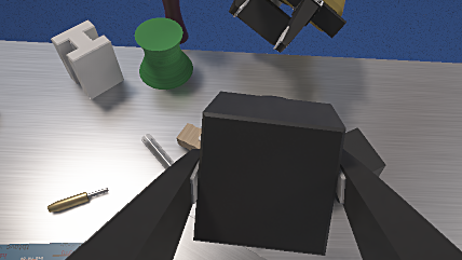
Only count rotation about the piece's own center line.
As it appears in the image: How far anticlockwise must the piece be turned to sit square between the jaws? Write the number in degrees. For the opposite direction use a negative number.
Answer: 6

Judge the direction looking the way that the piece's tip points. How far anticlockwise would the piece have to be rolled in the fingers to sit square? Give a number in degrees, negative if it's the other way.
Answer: 6
